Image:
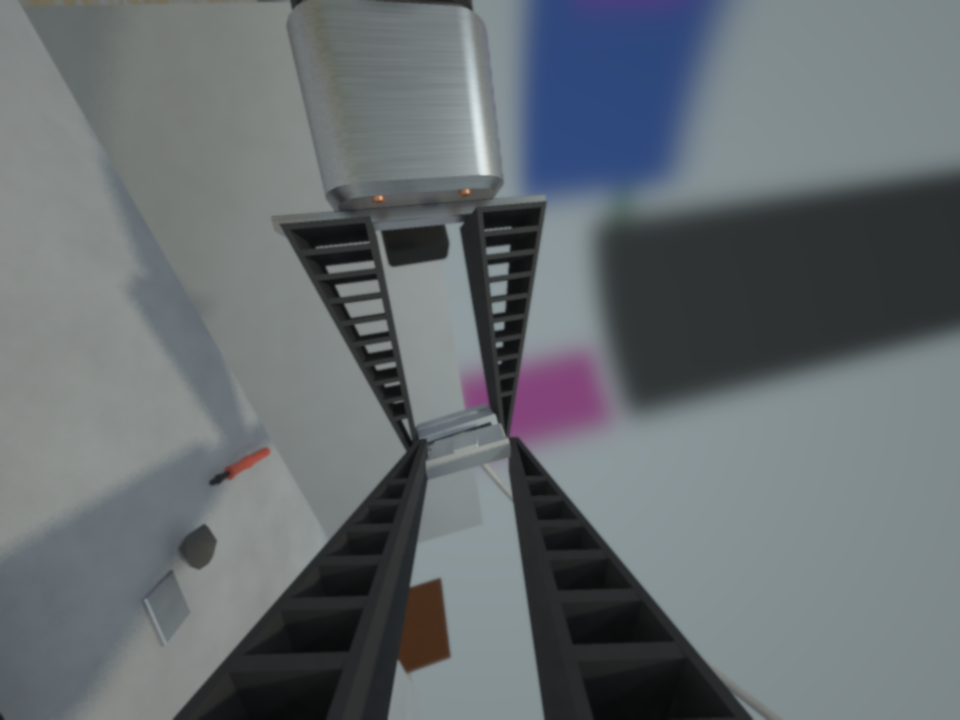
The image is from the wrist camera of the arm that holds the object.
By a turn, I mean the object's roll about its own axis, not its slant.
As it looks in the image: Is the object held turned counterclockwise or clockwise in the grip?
Counterclockwise

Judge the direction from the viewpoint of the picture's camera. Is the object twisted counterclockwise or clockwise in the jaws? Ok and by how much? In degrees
14.7° counterclockwise
